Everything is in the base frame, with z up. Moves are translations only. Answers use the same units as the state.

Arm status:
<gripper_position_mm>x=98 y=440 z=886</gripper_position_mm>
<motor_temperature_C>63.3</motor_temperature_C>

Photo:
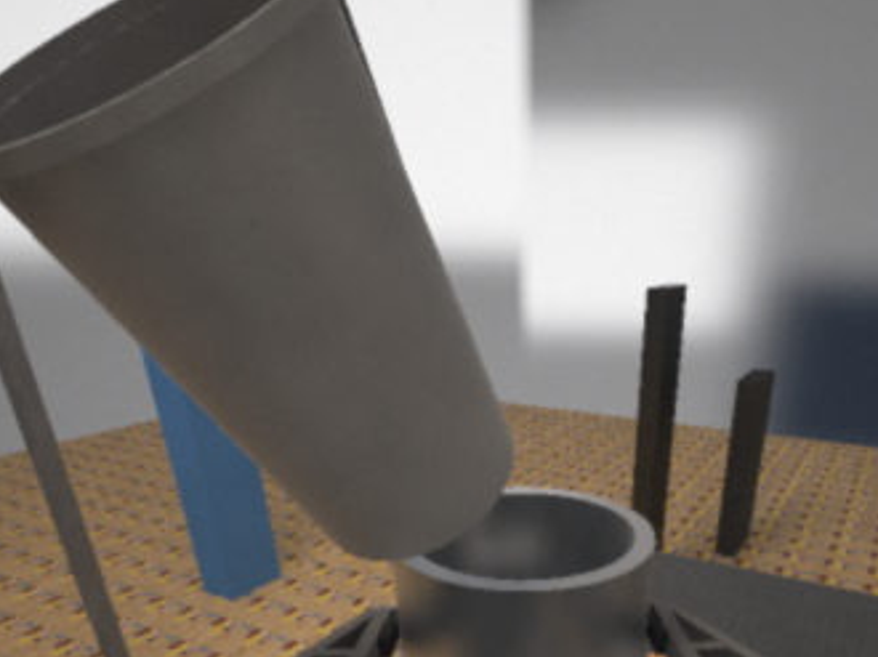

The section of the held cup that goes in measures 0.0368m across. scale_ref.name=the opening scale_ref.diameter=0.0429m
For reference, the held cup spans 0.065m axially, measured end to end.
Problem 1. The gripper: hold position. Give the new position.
x=98 y=440 z=886
